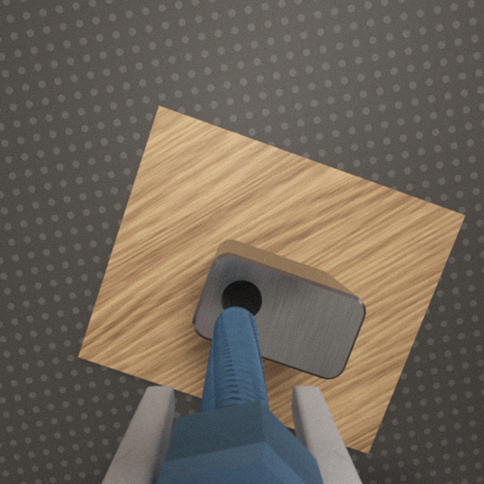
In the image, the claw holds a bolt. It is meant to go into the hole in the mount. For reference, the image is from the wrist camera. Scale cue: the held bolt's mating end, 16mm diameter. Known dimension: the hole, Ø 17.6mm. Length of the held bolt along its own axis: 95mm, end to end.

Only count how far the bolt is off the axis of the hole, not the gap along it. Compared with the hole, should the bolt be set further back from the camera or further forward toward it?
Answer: Further forward
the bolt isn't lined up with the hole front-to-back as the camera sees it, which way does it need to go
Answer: forward, toward the camera
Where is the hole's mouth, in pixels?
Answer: (241, 300)
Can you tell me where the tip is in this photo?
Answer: (235, 326)
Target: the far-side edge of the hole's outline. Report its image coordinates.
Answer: (242, 320)
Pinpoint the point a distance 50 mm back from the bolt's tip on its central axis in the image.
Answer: (235, 388)
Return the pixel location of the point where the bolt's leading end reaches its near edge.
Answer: (235, 307)
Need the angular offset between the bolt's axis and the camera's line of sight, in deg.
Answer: 18°
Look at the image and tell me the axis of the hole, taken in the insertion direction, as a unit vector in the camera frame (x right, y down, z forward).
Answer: [0.00, -0.10, 0.99]
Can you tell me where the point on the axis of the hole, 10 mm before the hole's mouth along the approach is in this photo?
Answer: (242, 306)
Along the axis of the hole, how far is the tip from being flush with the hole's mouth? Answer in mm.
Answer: Hard to tell from nearly end-on: roughly 17 to 35 mm. A look from the side would settle it.
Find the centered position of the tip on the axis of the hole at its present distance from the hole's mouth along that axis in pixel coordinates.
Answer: (242, 313)
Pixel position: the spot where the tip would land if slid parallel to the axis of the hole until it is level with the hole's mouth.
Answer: (235, 311)
